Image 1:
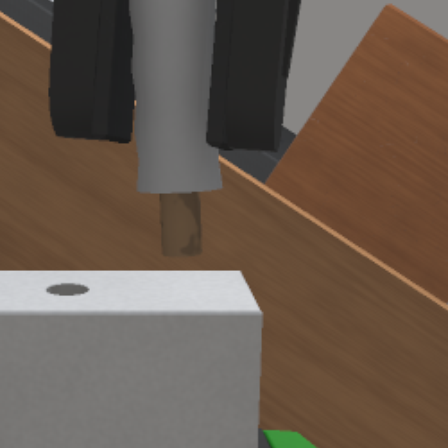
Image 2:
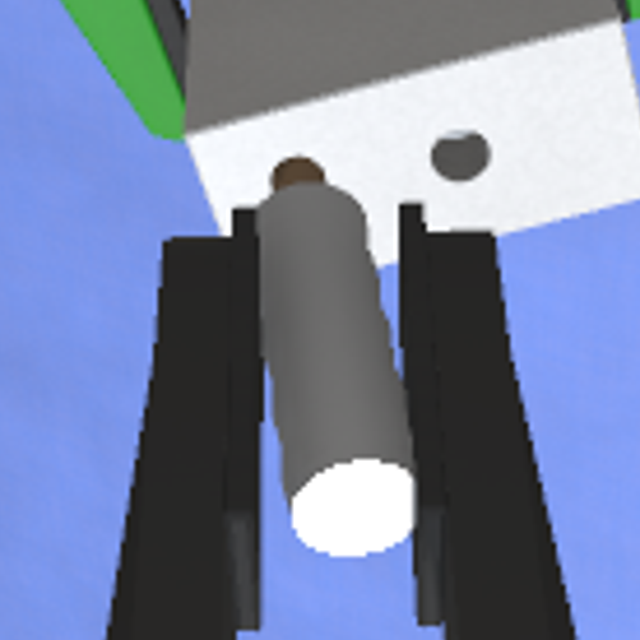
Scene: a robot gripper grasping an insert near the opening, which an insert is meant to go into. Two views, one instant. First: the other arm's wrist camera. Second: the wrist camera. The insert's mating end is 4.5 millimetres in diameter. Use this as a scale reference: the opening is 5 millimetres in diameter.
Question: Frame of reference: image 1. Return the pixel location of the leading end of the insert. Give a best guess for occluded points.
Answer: (182, 254)

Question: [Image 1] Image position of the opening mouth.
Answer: (67, 289)

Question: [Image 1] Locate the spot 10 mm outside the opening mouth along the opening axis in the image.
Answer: (66, 205)

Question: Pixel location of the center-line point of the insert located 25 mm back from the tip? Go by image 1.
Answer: (173, 26)

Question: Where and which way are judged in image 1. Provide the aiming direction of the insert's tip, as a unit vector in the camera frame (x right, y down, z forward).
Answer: [0.05, 0.99, 0.11]

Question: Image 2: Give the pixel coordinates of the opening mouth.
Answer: (460, 155)

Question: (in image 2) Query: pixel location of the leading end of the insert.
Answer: (297, 177)

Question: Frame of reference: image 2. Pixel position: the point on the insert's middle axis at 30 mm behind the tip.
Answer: (343, 432)

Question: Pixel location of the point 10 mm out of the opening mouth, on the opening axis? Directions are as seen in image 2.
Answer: (473, 218)

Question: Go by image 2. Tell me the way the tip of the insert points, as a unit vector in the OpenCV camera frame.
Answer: [-0.15, -0.63, 0.76]

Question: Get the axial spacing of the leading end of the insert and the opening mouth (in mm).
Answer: 5.5 mm

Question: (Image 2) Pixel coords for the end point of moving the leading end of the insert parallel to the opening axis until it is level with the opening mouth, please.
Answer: (295, 143)

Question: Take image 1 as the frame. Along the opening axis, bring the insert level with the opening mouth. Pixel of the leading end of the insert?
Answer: (181, 302)

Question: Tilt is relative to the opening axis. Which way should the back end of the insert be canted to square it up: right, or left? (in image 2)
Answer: It should be canted left.

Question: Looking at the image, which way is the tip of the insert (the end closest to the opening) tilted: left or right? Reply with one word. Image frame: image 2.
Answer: left

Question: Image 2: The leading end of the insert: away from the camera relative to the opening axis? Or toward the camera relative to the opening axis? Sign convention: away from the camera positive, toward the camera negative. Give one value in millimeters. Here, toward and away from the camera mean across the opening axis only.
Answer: -3.2

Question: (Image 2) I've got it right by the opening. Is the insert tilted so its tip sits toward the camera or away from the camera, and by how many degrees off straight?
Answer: Tip toward the camera, 6°

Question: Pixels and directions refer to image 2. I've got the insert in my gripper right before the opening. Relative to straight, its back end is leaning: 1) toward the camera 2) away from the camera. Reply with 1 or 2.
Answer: 2

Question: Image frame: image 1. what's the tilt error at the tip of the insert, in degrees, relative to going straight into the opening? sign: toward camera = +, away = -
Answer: +6°
